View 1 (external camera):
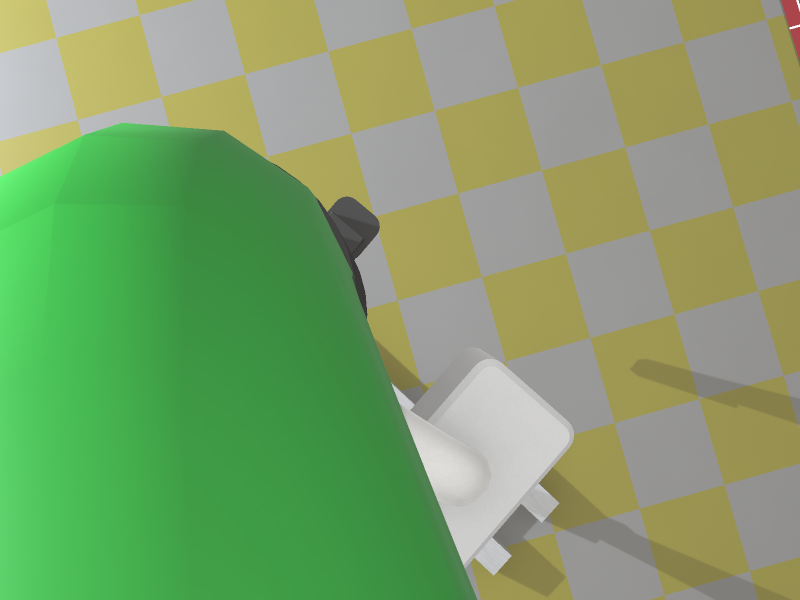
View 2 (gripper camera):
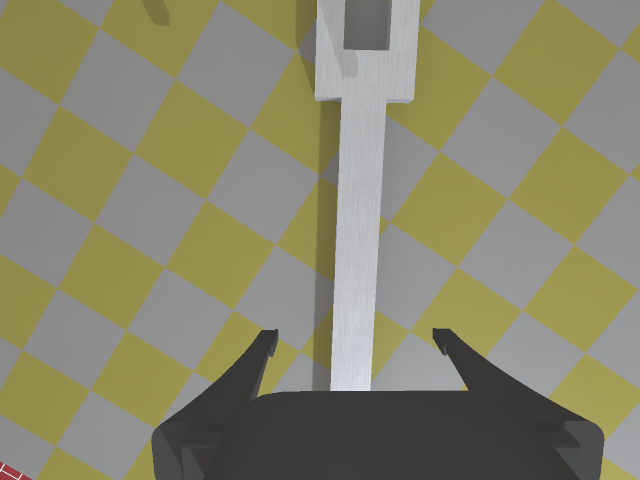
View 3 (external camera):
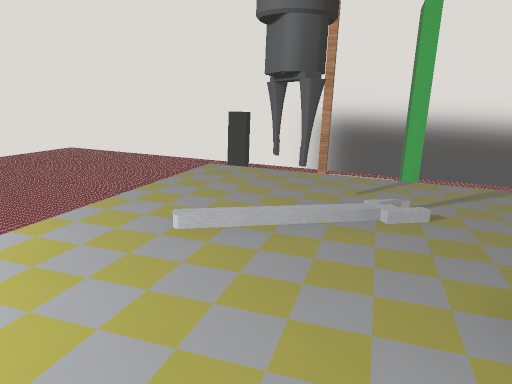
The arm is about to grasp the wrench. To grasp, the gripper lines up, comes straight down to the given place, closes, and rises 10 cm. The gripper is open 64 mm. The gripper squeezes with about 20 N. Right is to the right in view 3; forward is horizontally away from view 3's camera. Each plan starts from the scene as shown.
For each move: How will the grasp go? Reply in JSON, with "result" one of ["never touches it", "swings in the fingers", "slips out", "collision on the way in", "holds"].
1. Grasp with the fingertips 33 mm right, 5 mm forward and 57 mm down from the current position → {"result": "holds"}
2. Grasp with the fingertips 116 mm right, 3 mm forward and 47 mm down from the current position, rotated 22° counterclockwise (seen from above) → {"result": "never touches it"}
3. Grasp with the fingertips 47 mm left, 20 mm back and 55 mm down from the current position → {"result": "swings in the fingers"}
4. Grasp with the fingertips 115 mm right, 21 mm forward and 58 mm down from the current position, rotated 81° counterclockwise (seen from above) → {"result": "collision on the way in"}
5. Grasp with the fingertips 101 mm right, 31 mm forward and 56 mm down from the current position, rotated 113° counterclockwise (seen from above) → {"result": "collision on the way in"}
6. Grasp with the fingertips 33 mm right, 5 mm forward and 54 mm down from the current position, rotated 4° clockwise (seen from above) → {"result": "holds"}
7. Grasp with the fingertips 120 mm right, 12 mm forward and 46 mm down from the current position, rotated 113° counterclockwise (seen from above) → {"result": "never touches it"}
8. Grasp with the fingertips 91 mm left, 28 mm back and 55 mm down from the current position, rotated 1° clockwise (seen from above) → {"result": "swings in the fingers"}
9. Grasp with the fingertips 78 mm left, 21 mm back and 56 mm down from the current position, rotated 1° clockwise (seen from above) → {"result": "swings in the fingers"}
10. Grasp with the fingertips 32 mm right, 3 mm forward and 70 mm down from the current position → {"result": "collision on the way in"}
